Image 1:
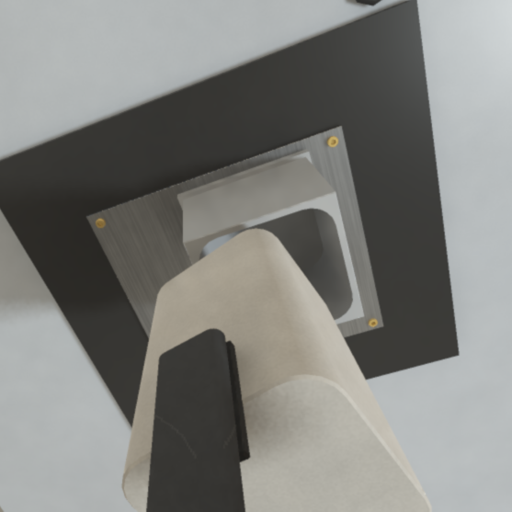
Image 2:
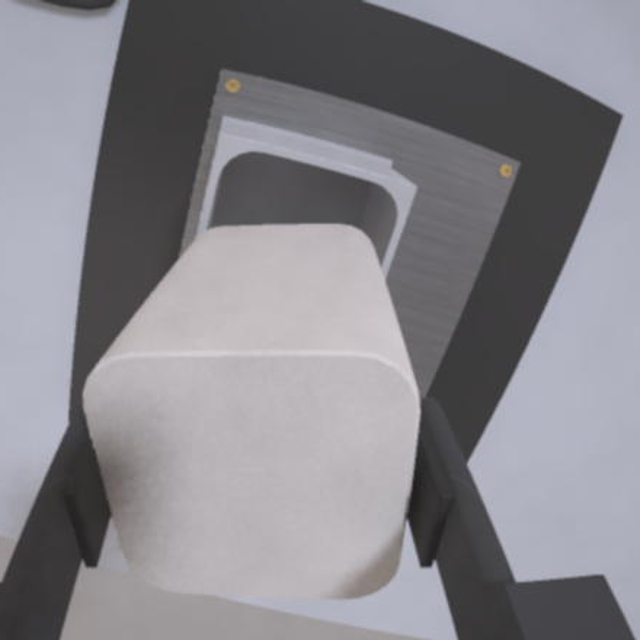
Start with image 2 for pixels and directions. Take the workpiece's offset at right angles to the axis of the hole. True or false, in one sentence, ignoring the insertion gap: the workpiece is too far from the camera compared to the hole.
True, it is too far from the camera.

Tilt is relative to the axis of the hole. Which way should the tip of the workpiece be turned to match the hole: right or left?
Left

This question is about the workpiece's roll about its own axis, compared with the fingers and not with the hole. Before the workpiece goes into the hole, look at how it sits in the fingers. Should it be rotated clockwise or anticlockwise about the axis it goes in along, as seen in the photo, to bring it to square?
It should be rotated clockwise.

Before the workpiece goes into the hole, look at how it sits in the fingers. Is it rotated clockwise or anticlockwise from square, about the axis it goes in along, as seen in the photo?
It's rotated anticlockwise from square.

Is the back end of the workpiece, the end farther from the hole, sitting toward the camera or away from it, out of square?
Toward the camera

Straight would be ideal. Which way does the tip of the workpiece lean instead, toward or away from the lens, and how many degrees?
Away from the lens, 2.3°

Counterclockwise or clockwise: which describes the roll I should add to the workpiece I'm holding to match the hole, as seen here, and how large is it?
Clockwise, 16.9°.

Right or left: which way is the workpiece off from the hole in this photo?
It's off to the left.
